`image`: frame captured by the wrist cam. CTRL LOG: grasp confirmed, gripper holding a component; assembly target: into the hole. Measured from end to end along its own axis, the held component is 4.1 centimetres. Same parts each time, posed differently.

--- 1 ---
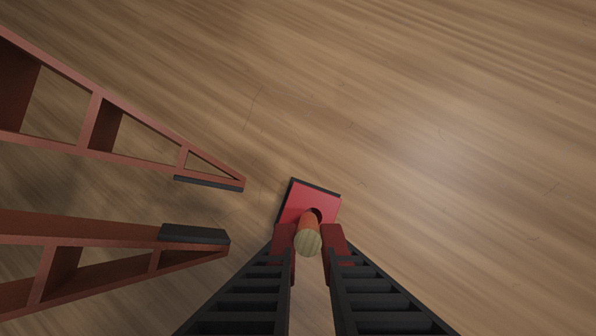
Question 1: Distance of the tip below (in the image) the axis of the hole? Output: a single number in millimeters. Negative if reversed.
0.0
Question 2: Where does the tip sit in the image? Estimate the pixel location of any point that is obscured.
[308, 220]

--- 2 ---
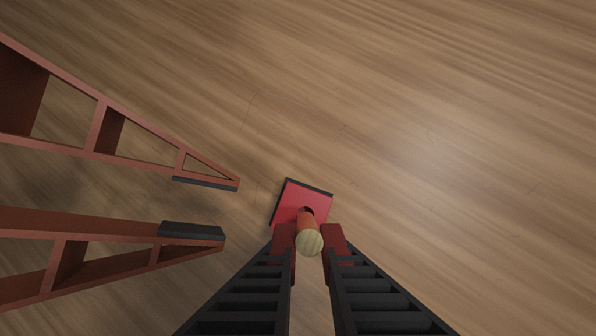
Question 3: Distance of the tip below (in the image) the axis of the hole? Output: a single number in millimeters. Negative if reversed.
0.0
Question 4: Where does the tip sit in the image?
[305, 220]

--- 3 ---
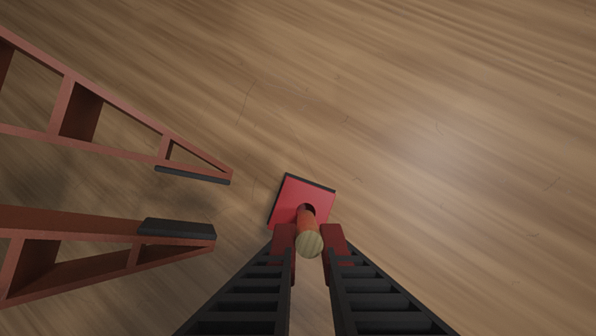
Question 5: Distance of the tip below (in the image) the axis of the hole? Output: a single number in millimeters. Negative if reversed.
1.9
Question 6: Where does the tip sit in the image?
[305, 218]

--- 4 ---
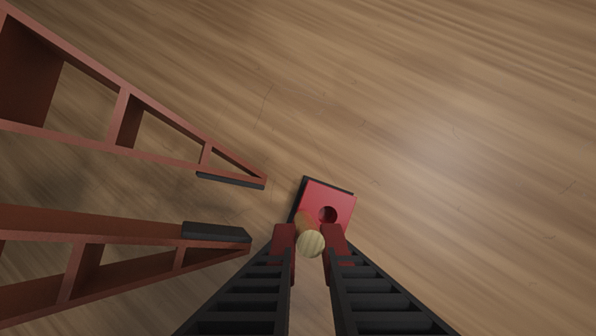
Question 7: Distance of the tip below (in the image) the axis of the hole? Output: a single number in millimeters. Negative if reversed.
0.3
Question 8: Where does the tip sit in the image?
[302, 219]

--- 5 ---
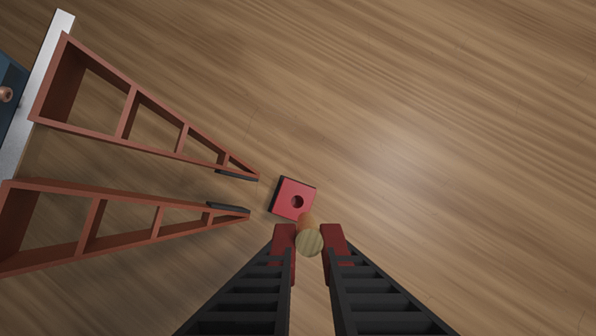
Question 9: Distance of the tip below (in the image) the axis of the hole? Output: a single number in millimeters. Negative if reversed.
5.2
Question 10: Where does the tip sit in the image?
[305, 220]

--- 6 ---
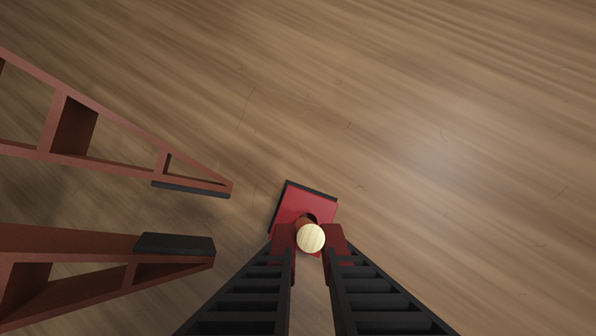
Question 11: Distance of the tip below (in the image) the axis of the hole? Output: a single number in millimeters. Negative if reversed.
0.6
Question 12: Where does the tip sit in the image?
[303, 225]
